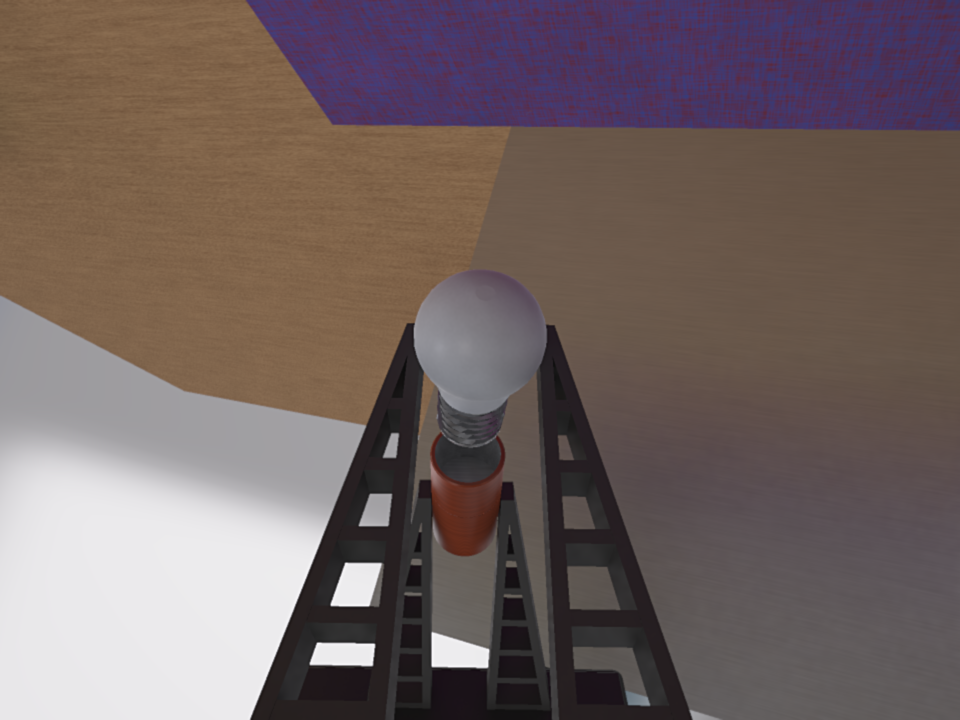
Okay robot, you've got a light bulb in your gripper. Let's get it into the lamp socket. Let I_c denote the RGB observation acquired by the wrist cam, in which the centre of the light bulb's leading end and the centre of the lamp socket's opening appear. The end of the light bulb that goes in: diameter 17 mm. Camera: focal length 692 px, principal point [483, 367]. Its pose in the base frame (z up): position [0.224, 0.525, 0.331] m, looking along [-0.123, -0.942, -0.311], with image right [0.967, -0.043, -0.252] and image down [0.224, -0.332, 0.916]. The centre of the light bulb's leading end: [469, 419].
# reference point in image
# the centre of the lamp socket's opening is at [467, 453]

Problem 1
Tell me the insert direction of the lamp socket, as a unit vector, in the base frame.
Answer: [0.00, -0.95, 0.32]
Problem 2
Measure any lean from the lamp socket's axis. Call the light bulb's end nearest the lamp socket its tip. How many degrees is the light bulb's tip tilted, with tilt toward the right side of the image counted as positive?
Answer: -2.3°
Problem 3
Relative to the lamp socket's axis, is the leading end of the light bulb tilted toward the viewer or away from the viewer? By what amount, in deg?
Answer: 2.8° away
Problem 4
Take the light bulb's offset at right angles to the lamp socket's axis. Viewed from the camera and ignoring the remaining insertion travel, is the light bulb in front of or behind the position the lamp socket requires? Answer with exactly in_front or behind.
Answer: behind
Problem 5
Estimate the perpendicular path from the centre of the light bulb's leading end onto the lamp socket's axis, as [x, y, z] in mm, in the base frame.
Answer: [0.3, 0.6, 1.9]
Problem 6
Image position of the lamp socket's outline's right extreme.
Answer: [500, 454]
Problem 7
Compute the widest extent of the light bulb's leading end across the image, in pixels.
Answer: 61
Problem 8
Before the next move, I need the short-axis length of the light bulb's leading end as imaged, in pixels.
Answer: 52
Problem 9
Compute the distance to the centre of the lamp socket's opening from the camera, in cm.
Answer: 18.6 cm
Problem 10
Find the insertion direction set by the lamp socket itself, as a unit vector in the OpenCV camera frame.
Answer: [-0.04, 0.61, 0.79]
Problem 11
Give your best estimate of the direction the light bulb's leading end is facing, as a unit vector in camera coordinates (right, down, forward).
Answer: [-0.08, 0.57, 0.82]
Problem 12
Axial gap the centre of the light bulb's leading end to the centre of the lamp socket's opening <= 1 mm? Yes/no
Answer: no
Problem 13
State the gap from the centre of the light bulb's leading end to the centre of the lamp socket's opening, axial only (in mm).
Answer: 13.2
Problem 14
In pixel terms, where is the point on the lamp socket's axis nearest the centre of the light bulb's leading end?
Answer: [469, 426]
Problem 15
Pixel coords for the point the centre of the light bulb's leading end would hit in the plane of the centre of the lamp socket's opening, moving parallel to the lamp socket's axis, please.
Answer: [468, 446]
